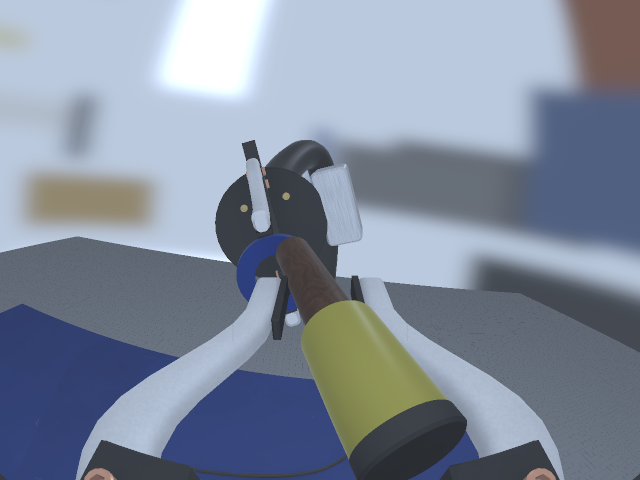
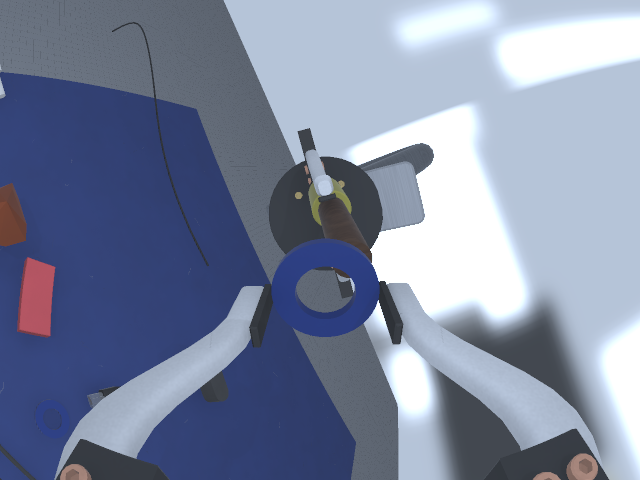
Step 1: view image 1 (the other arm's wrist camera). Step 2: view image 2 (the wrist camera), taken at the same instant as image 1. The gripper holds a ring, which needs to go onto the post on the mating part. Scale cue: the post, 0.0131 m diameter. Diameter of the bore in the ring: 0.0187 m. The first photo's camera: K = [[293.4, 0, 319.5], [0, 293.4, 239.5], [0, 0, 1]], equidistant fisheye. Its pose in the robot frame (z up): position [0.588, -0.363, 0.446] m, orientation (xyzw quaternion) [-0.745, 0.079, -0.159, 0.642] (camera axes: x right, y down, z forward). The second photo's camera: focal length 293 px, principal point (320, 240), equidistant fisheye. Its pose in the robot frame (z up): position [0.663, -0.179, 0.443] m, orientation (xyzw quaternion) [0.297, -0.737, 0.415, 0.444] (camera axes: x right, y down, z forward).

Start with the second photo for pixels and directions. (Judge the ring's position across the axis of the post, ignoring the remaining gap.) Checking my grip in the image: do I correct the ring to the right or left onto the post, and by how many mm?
Right, 10.6 mm

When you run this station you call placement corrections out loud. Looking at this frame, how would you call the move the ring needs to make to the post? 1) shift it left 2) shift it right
2

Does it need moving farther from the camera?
No.

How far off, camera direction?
5.6 mm too far from the camera.

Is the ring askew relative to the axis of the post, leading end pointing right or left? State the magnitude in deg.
Right, 4°

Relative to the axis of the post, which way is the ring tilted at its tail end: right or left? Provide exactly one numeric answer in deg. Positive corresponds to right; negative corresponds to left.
-4

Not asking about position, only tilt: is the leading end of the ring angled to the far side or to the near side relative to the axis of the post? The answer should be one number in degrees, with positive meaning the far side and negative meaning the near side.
+7

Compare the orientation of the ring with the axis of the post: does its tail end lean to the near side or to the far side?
Near side
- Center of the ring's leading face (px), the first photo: (278, 276)
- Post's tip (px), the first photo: (293, 253)
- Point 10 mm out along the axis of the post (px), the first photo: (288, 243)
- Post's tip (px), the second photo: (352, 260)
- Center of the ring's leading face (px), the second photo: (325, 287)
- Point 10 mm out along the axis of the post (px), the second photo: (358, 276)
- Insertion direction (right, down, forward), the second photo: [-0.09, -0.41, 0.91]
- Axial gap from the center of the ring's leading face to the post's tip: 2.3 mm
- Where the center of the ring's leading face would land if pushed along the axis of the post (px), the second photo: (324, 283)
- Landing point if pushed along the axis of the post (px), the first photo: (279, 279)

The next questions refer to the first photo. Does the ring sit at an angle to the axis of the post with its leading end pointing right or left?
Left

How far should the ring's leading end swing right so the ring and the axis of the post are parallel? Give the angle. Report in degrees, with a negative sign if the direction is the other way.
+5

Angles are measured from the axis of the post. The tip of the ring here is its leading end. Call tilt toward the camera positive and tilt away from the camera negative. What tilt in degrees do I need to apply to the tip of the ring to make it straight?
-6°

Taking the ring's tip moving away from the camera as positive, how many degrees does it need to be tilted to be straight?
6°
